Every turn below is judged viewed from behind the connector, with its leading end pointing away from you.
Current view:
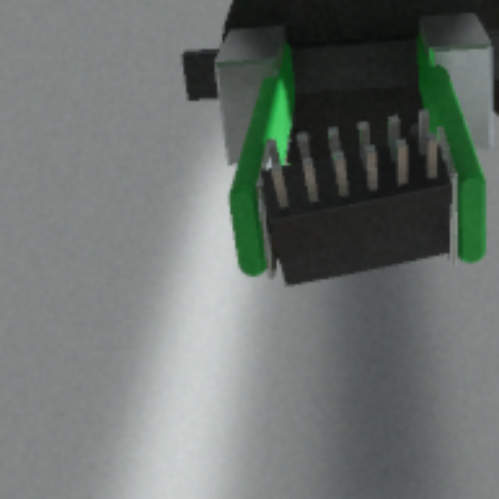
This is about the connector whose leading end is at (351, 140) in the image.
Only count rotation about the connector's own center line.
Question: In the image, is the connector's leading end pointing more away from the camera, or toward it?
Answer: toward
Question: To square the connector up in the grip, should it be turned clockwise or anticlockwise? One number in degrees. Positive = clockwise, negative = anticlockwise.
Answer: -9
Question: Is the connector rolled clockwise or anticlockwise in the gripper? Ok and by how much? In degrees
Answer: 9° clockwise
